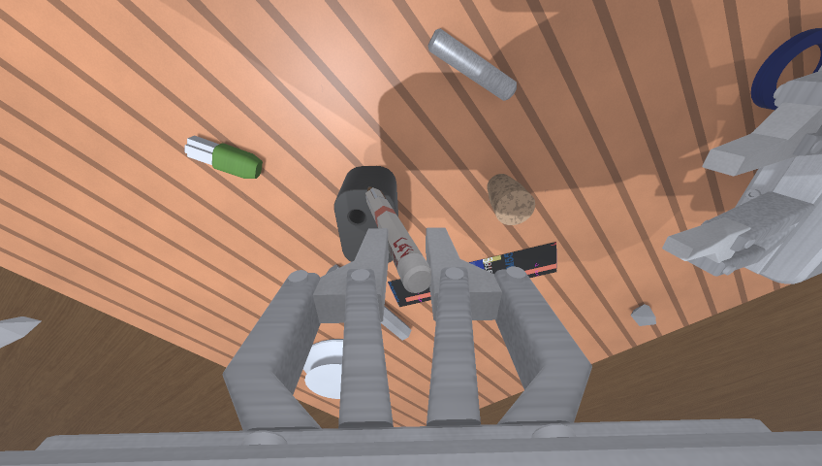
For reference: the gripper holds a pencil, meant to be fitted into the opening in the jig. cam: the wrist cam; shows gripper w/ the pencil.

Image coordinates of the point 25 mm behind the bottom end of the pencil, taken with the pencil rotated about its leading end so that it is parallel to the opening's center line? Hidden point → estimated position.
(363, 209)
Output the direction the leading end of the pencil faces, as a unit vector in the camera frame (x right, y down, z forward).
[-0.28, -0.43, 0.86]
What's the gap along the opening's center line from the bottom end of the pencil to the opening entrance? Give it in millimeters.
1.2 mm
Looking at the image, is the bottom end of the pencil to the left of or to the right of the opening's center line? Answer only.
right
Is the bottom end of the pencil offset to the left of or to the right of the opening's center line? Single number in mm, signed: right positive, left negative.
2.2
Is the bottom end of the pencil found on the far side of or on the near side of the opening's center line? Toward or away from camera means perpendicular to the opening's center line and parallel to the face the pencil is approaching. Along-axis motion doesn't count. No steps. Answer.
near side
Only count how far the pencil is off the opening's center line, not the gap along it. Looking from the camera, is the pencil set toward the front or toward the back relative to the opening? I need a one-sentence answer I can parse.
It is set toward the front.
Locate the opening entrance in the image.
(357, 217)
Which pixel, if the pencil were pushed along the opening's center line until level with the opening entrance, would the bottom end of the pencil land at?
(369, 186)
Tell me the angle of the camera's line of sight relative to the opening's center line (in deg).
31.8
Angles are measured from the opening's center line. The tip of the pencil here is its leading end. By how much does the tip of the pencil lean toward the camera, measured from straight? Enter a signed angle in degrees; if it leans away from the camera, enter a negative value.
-11.3°
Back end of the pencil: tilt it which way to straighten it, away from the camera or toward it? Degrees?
Away from the camera, 11.3°
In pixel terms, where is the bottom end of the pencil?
(369, 187)
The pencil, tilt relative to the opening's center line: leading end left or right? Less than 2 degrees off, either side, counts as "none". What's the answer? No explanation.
left
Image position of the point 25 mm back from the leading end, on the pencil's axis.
(377, 203)
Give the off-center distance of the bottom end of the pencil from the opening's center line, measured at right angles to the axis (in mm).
21.2
